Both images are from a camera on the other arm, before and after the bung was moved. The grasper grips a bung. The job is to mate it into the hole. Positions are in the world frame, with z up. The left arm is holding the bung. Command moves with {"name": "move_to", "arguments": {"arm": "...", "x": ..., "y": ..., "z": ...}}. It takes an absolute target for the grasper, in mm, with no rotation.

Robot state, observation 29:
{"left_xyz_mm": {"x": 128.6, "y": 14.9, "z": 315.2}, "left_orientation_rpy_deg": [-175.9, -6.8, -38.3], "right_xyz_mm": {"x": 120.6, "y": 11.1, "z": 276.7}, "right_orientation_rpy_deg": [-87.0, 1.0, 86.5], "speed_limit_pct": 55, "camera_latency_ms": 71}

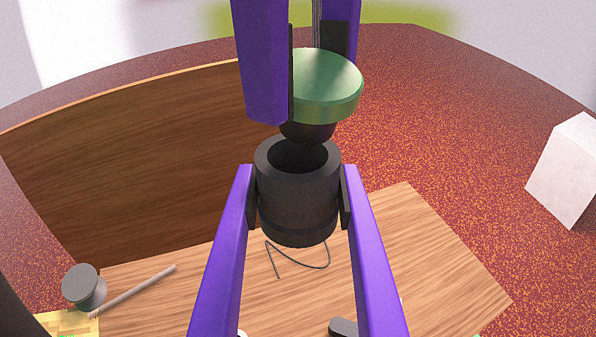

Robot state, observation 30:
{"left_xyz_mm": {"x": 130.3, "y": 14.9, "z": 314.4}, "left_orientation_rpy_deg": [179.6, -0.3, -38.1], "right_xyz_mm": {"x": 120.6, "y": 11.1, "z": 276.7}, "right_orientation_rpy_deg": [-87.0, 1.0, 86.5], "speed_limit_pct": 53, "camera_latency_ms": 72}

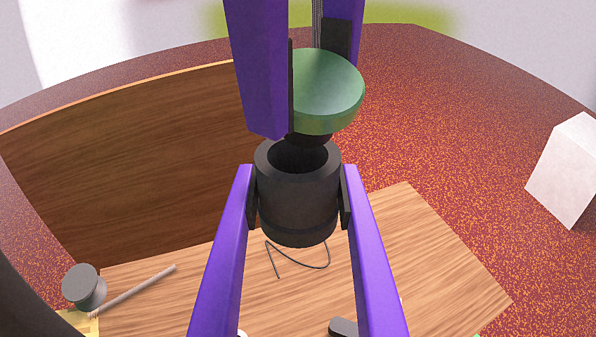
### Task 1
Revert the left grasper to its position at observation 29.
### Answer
{"name": "move_to", "arguments": {"arm": "left", "x": 128.6, "y": 14.9, "z": 315.2}}
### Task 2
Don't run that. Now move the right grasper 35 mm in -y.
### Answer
{"name": "move_to", "arguments": {"arm": "right", "x": 120.6, "y": -23.9, "z": 276.7}}
